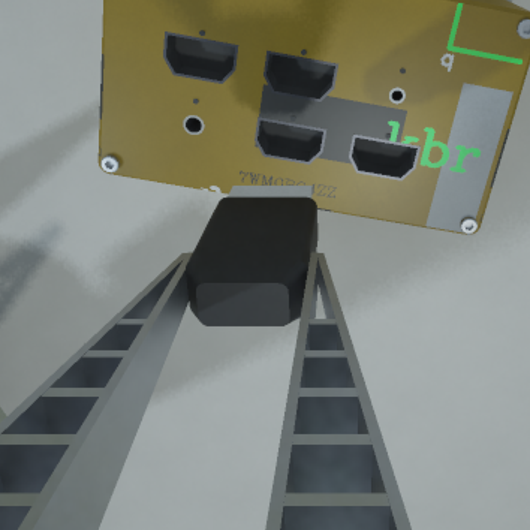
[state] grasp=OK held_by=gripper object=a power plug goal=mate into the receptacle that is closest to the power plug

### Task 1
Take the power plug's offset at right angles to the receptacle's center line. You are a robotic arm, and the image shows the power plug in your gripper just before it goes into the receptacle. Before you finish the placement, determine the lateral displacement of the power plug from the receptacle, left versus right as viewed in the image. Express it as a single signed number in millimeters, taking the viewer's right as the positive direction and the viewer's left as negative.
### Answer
+1.1 mm
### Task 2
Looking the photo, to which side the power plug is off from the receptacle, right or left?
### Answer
Right
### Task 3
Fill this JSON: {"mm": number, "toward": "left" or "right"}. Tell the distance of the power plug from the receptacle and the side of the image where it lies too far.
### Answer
{"mm": 1.1, "toward": "right"}
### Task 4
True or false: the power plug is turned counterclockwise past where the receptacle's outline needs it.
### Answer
True
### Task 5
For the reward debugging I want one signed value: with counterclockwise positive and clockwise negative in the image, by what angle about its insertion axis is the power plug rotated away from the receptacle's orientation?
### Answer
11°
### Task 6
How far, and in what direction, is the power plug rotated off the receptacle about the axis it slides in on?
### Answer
11 degrees counterclockwise
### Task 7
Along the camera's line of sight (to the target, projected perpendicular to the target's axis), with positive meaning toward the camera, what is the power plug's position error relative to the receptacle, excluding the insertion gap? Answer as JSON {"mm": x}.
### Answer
{"mm": -2.7}
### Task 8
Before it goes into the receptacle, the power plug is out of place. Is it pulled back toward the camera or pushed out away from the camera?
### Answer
Pushed out
